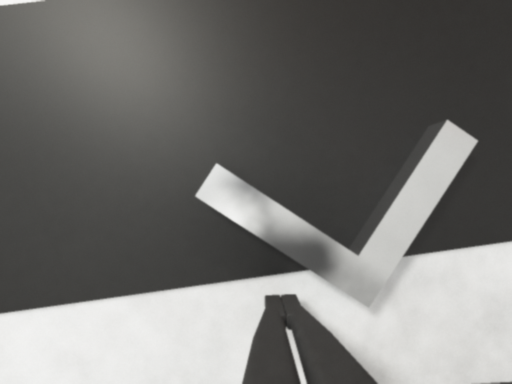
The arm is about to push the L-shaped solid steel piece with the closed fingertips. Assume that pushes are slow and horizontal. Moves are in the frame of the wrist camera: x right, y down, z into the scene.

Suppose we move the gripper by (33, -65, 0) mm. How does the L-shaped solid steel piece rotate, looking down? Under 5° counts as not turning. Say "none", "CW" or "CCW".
CW

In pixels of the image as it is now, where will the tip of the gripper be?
(331, 201)

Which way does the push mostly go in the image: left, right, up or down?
up

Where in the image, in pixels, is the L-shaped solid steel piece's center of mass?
(344, 218)

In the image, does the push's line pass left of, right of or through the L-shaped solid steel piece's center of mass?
Left of it

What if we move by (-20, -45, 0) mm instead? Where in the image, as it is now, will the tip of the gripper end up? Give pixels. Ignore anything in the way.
(249, 231)

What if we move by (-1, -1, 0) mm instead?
(279, 299)

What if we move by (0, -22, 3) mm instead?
(280, 265)
